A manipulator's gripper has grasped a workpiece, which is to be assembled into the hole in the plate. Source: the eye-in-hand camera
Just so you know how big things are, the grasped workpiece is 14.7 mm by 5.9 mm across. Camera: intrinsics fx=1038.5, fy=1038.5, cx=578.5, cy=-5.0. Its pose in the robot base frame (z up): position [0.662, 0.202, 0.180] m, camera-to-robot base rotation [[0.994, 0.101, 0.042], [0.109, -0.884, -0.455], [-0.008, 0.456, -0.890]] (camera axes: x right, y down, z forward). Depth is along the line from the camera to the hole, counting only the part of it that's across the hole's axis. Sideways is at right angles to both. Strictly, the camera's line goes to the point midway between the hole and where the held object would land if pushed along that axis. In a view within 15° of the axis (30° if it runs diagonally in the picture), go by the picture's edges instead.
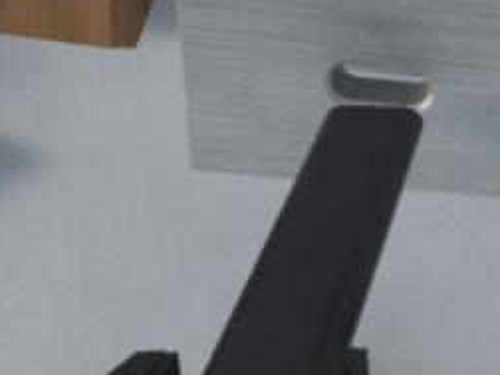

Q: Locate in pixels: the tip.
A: (374, 122)

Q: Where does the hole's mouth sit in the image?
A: (379, 87)

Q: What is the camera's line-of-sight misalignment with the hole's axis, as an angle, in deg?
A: 34 degrees

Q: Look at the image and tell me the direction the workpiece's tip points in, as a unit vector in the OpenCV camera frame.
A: [0.06, -0.48, 0.88]

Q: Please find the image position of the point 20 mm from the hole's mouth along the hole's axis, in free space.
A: (353, 165)

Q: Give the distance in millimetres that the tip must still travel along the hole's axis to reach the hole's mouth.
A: 9.3 mm

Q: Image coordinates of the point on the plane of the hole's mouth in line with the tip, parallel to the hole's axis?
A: (385, 88)

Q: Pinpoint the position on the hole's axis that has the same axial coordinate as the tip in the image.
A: (368, 121)

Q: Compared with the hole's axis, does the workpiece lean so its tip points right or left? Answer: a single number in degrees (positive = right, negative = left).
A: +2

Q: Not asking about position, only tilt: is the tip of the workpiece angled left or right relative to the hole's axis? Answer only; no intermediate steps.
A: right

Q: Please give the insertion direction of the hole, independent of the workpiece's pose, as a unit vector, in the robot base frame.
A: [0.00, 0.00, -1.00]

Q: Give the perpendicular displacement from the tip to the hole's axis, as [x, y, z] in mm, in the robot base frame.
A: [-0.9, 0.0, 0.0]

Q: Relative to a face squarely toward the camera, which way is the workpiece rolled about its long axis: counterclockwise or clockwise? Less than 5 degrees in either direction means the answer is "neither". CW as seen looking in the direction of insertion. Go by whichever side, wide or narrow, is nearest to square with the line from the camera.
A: counterclockwise

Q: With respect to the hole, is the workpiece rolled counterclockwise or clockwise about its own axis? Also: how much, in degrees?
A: counterclockwise, 8 degrees

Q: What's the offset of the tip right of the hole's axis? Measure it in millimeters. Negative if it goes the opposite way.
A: +0.9

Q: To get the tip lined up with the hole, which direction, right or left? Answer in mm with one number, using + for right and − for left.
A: -0.9

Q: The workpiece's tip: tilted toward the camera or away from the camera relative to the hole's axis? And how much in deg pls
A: toward, 2 degrees

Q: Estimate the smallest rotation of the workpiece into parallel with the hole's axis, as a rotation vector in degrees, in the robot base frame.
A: [-2, 3, 0]
